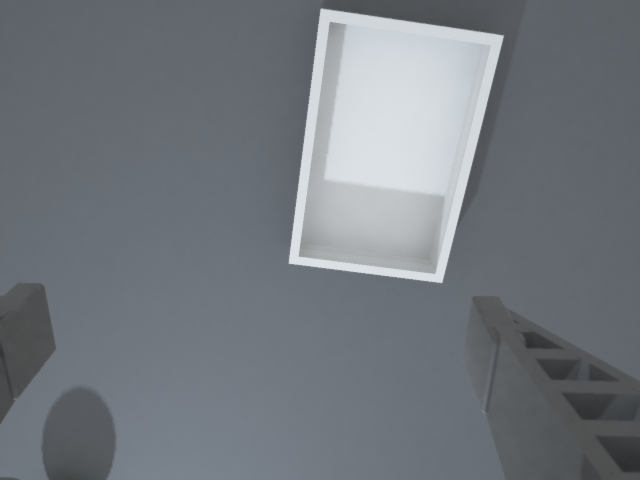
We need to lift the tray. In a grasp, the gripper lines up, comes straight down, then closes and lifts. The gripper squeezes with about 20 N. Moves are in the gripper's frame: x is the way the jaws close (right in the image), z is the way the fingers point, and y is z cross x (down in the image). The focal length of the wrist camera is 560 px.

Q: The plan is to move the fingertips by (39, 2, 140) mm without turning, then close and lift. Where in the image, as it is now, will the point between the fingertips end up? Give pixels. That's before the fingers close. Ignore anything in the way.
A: (385, 158)

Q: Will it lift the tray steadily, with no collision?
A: Yes.
